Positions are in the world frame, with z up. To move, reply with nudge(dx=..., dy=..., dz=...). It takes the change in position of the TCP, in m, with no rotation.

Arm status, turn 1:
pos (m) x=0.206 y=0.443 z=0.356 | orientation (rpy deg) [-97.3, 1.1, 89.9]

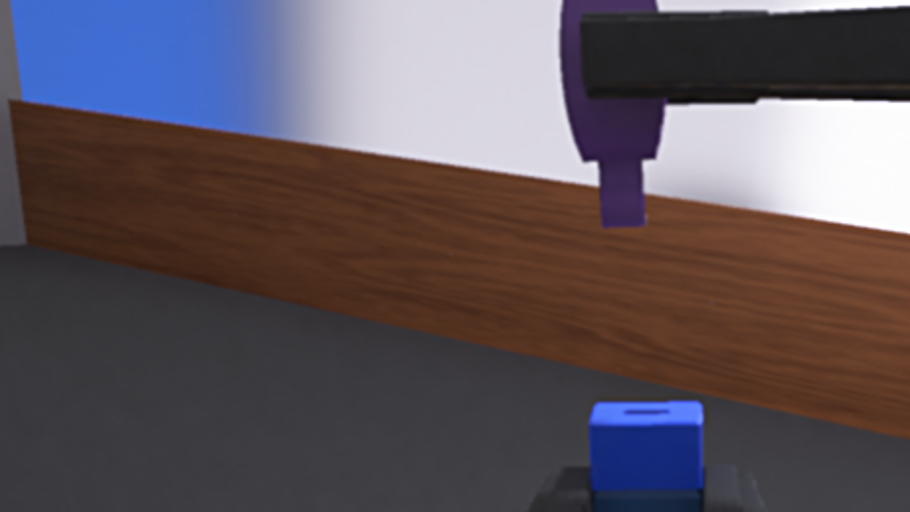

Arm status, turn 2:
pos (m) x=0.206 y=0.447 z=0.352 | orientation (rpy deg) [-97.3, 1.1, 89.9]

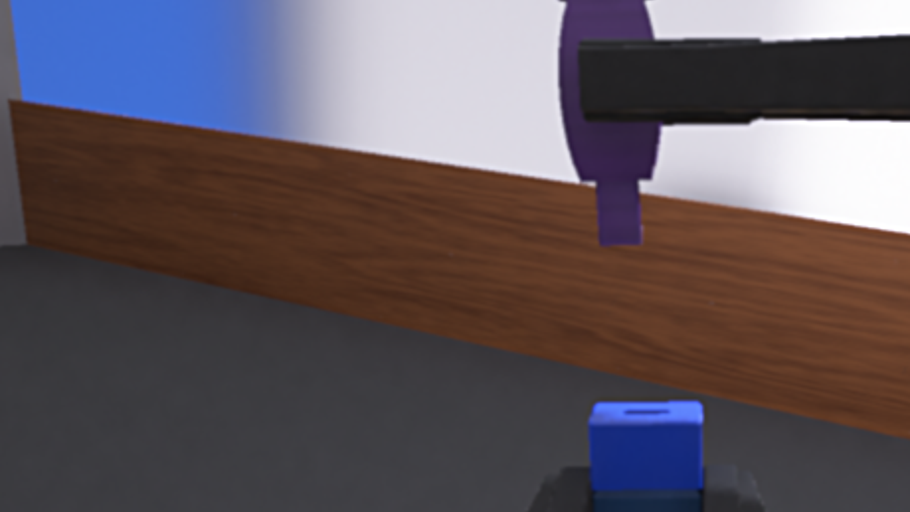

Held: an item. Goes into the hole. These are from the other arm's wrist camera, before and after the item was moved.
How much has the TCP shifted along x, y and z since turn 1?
x=0.000 y=0.004 z=-0.004
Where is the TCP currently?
x=0.206 y=0.447 z=0.352
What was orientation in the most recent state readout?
[-97.3, 1.1, 89.9]
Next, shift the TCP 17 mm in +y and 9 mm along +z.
nudge(dx=0.000, dy=0.017, dz=0.009)
